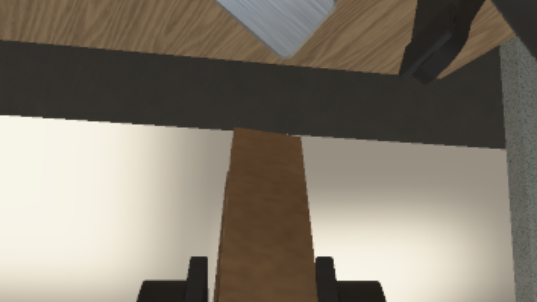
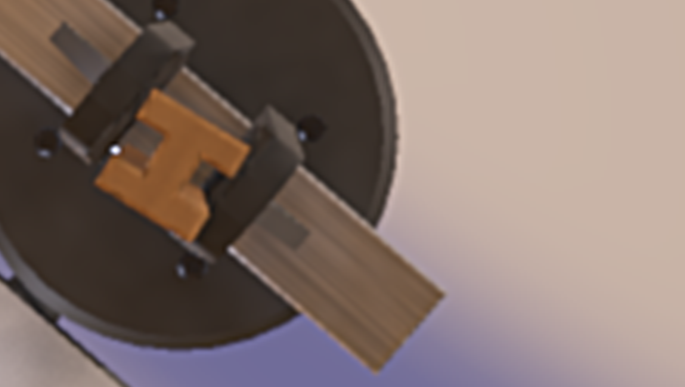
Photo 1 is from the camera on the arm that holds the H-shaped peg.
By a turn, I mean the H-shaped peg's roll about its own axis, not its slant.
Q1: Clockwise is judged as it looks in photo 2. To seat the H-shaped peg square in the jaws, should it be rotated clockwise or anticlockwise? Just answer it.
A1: clockwise
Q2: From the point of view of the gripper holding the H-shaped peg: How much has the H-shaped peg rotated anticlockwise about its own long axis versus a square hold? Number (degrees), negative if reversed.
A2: -9
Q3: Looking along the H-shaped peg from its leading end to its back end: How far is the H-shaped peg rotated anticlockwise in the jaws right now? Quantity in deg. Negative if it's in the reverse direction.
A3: 9
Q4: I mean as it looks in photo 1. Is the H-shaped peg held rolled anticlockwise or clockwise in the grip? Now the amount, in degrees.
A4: clockwise, 9°
